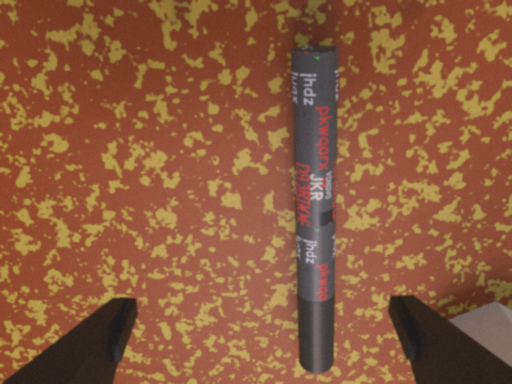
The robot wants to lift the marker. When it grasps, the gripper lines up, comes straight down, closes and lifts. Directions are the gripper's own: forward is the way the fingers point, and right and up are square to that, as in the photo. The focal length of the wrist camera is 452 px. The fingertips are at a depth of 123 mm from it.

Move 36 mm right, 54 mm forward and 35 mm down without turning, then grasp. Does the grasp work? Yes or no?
No

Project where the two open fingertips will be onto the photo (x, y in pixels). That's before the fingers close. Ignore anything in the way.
(268, 288) and (434, 287)
